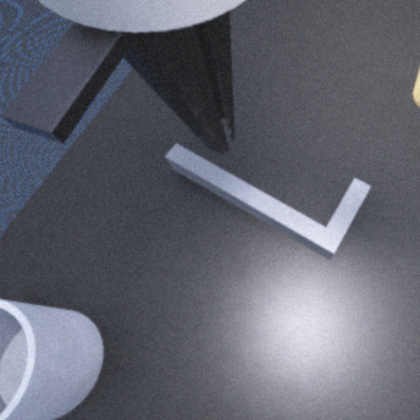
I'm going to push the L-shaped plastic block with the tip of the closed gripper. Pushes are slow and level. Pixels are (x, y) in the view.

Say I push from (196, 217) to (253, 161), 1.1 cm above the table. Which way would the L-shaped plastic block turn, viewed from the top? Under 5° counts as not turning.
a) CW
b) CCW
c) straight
a
